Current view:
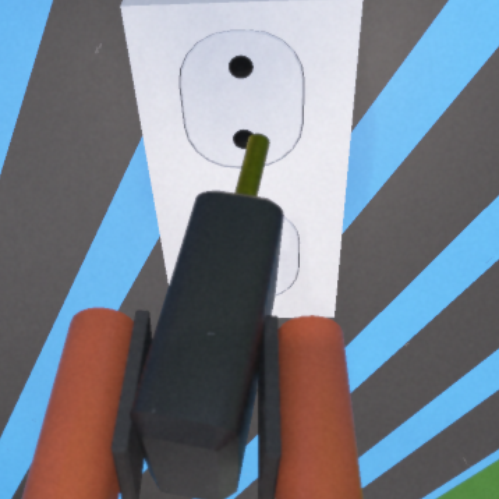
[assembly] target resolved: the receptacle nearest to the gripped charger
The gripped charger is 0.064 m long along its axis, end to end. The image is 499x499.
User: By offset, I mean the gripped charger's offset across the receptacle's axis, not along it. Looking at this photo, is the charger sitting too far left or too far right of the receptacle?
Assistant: It's sitting too far right.
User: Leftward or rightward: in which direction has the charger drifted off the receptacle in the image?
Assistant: Rightward
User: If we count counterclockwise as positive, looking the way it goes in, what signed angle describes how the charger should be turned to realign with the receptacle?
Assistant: 4°
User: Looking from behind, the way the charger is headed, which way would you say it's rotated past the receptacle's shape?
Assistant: Clockwise.
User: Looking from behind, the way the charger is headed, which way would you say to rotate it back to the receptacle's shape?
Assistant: Counterclockwise.
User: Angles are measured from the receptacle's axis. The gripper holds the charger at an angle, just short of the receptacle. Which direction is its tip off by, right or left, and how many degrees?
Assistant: Right, 10 degrees
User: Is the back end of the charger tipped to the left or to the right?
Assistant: left
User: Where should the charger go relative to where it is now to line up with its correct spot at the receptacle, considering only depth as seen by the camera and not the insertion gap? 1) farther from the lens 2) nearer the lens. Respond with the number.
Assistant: 2
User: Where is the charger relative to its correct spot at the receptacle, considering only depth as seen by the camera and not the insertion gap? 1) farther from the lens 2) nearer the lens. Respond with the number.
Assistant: 1
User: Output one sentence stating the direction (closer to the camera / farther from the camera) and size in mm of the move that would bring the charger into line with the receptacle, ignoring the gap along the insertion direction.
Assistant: Move it 1 mm closer to the camera.
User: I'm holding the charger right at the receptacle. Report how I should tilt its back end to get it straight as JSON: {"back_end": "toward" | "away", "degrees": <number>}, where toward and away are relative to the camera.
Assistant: {"back_end": "toward", "degrees": 12}
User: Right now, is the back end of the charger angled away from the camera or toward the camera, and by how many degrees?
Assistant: Away from the camera, 12 degrees
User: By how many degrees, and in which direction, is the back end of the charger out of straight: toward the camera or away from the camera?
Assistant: 12°, away from the camera
